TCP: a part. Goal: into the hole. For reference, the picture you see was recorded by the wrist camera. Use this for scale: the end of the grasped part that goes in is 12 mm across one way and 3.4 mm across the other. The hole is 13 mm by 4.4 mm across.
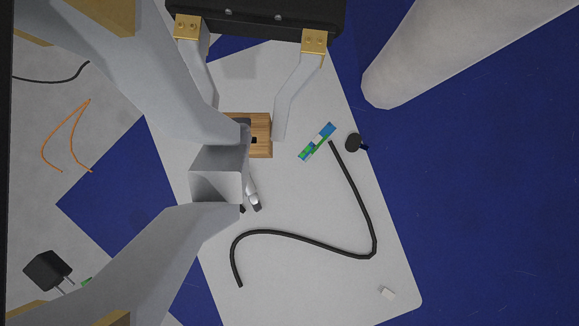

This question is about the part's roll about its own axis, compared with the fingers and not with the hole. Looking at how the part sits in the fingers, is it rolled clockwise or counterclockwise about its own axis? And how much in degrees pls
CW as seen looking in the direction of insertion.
Clockwise, 1.1°
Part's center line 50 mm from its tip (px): (227, 156)
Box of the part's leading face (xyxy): [235, 117, 248, 121]
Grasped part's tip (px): (242, 119)
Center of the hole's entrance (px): (246, 140)

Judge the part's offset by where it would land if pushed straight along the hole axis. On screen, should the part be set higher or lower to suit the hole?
lower

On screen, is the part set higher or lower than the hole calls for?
higher
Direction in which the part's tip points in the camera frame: [-0.04, -0.50, 0.86]
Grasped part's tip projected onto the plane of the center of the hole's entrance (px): (243, 120)

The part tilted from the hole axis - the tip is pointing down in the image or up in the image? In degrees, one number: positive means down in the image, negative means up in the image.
-31.4

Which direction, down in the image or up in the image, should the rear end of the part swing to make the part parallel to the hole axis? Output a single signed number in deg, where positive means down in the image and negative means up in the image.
-31.4

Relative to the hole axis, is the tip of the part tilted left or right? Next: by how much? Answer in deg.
Left, 0.9°
